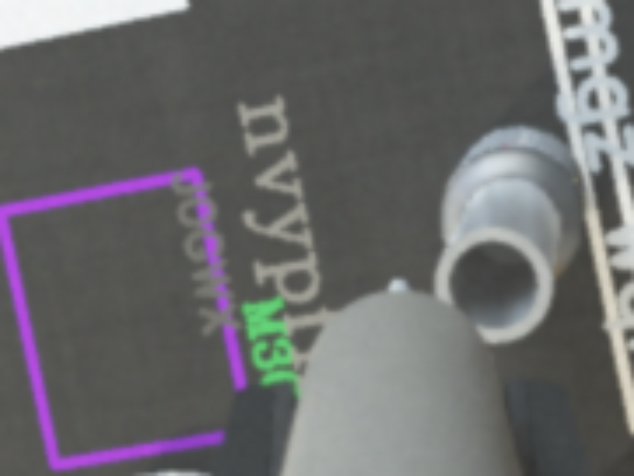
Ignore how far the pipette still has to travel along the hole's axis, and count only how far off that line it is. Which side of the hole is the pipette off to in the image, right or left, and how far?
Left, 10.2 mm
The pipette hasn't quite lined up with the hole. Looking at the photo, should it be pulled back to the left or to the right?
It should be pulled back to the right.
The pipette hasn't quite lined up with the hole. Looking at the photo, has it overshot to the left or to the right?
It has overshot to the left.
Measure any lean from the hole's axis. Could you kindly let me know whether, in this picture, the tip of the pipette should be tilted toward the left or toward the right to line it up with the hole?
The tip should be tilted toward the right.
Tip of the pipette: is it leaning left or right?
Left.
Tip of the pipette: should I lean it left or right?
Right.
